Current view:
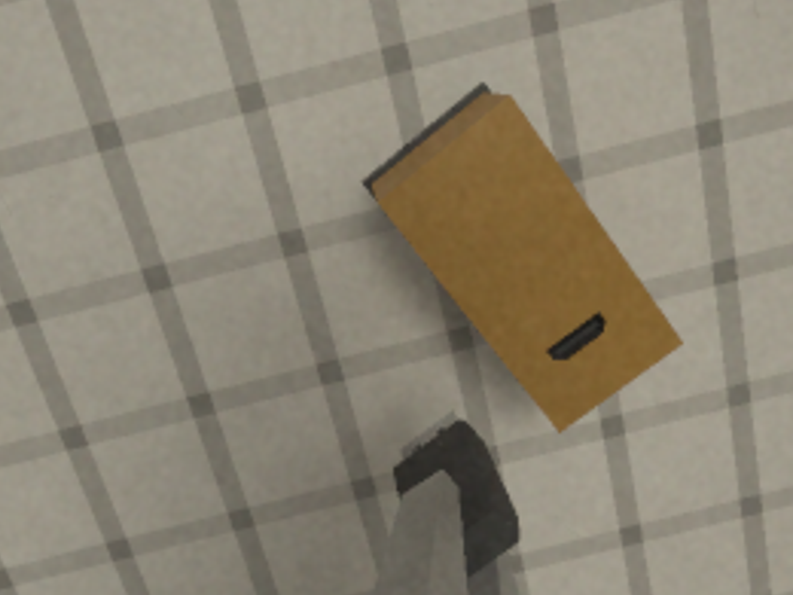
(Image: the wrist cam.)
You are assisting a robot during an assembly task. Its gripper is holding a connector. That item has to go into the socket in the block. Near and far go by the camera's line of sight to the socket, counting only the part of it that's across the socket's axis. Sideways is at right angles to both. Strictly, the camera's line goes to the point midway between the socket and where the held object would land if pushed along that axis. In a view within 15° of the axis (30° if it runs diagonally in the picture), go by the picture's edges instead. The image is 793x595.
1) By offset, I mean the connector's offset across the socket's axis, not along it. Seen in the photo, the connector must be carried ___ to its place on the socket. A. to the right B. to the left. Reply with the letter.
A

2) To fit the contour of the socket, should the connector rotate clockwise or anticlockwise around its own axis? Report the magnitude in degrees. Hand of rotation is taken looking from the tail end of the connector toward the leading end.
0°

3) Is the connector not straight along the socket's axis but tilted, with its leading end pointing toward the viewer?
yes

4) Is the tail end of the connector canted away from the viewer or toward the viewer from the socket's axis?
away

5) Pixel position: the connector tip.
(432, 436)

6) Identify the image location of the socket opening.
(578, 339)

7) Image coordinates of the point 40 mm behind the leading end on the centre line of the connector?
(467, 543)

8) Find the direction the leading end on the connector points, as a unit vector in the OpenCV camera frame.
[-0.11, -0.40, 0.91]

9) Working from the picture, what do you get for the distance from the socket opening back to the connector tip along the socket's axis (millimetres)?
11 mm

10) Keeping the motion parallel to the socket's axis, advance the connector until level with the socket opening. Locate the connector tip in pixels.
(426, 416)

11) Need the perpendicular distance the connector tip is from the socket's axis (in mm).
38 mm
